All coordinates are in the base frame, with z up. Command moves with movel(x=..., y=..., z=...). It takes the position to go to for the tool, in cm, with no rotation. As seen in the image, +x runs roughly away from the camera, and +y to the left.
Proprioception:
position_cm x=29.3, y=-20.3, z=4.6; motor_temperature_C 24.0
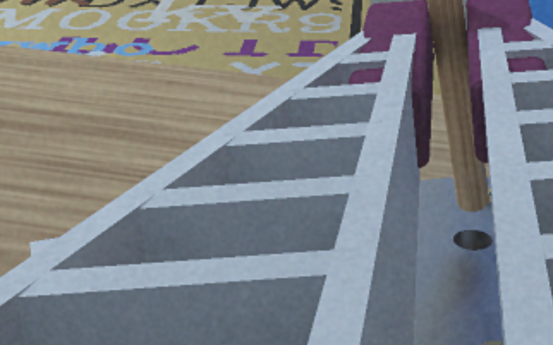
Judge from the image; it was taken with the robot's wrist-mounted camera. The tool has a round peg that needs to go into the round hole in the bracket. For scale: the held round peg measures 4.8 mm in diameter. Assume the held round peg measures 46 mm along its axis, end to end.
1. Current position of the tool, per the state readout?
x=29.3, y=-20.3, z=4.6

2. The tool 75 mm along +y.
movel(x=29.3, y=-12.8, z=4.6)

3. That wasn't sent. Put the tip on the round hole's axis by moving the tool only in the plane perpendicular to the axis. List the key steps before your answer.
Now at x=29.3, y=-20.3, z=4.6
Move by x=-0.2, y=0.0, z=0.0
x: 29.3 - 0.2 = 29.1
y: -20.3 + 0.0 = -20.3
z: 4.6 + 0.0 = 4.6
Final answer: movel(x=29.1, y=-20.3, z=4.6)

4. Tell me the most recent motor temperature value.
24.0 C
